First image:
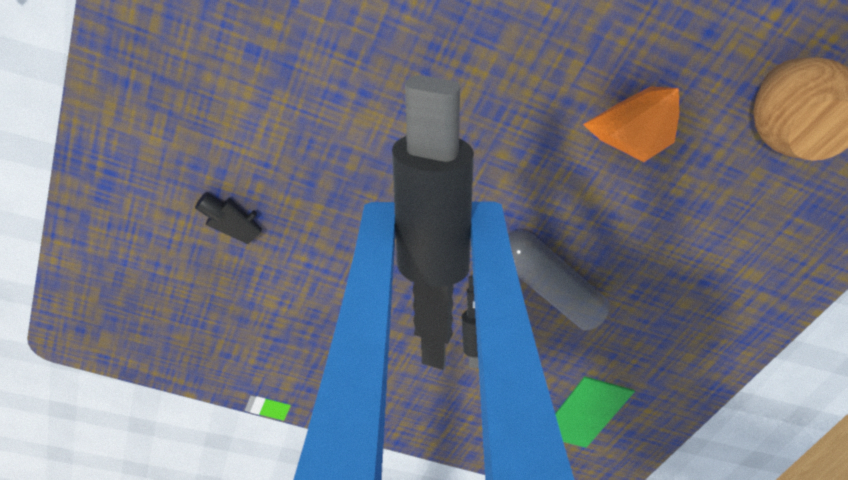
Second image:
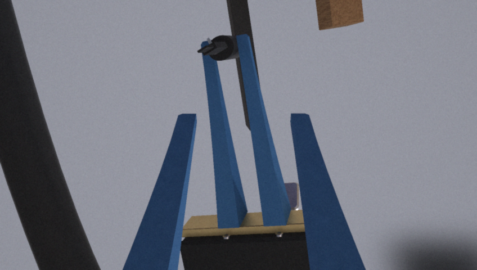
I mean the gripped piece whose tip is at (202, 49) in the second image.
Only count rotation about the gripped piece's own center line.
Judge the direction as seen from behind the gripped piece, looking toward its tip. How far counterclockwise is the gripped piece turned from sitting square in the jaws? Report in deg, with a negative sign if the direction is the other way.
-20.3
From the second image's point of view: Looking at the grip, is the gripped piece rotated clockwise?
no
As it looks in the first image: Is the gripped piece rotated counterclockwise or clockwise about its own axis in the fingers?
clockwise
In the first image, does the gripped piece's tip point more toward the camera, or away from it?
away
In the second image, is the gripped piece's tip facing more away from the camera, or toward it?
toward
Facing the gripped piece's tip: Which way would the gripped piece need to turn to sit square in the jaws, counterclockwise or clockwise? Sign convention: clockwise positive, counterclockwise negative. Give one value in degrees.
20.3
